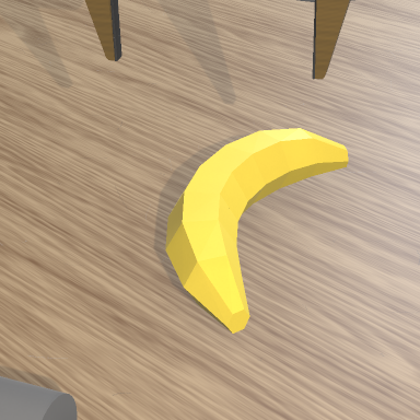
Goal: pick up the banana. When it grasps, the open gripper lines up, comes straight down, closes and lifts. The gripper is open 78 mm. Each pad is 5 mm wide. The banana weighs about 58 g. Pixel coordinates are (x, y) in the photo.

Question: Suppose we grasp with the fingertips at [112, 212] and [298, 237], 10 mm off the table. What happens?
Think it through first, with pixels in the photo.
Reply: Way in: clear.
The fingers overlap it by 15 mm from their tips.
Width at the pads: 28 mm
Once gripped, the pads press on it about 5° from head-on.
Weight: about 58 g
Center of mass: [235, 200], 20 mm horizontally from the middle of where it's gripped
The pads can hold that.
Answer: It's held firmly, and lifts cleanly.
